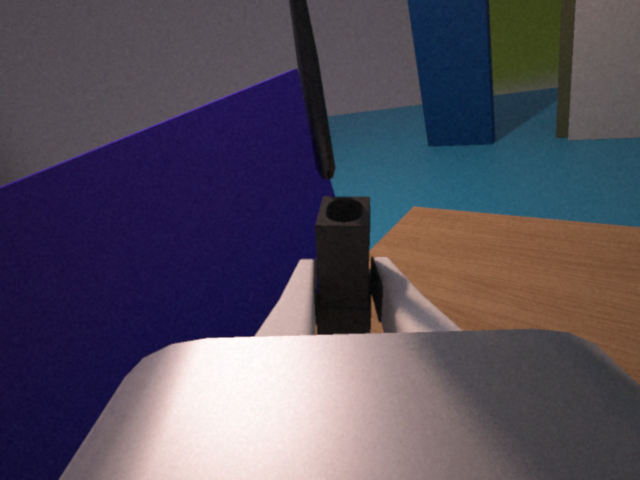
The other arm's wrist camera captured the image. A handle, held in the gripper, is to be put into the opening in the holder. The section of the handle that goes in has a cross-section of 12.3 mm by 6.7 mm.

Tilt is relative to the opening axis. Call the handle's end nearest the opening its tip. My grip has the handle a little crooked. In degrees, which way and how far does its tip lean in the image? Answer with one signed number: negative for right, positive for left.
-8°
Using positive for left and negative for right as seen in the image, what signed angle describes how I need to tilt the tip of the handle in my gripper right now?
8°
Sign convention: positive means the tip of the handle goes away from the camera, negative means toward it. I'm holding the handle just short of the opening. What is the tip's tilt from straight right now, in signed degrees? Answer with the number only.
-10
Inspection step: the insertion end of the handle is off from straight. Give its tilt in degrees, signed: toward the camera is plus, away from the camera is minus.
10°
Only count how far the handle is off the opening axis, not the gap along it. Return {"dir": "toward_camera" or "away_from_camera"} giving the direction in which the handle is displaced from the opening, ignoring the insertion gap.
{"dir": "away_from_camera"}
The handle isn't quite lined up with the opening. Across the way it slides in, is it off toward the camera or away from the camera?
away
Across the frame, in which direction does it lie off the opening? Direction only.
left
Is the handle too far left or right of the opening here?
left
